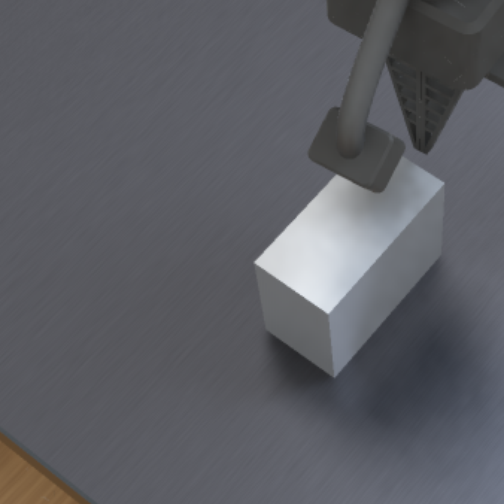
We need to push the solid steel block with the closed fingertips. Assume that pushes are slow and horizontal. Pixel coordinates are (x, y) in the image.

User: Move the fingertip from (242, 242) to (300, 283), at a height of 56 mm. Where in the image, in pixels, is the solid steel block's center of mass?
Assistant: (352, 258)

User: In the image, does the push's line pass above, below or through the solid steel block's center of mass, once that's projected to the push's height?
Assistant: Below it

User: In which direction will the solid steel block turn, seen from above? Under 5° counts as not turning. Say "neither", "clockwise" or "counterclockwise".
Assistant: counterclockwise
